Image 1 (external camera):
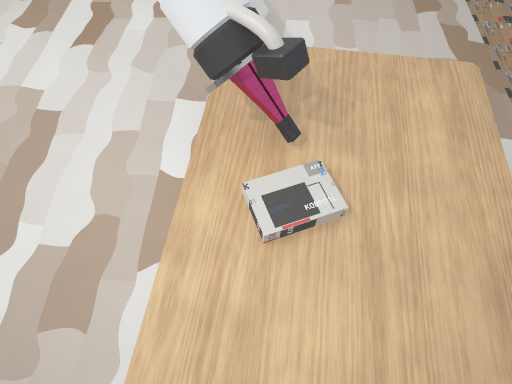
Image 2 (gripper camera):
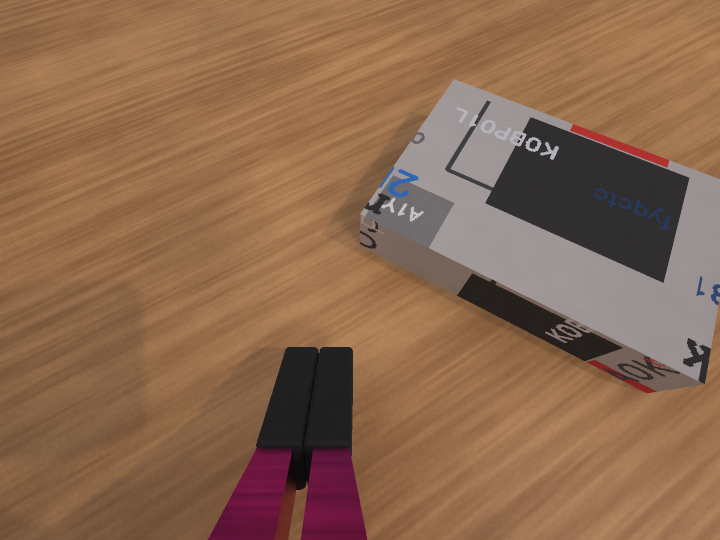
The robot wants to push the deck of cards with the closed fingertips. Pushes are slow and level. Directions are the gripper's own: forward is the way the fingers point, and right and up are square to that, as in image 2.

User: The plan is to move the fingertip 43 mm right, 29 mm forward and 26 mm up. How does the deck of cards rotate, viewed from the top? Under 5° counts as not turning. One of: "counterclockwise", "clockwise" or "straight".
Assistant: clockwise

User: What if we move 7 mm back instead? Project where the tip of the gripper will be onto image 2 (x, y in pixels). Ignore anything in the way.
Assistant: (316, 388)

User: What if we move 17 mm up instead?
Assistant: (316, 304)

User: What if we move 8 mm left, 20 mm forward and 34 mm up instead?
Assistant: (289, 202)
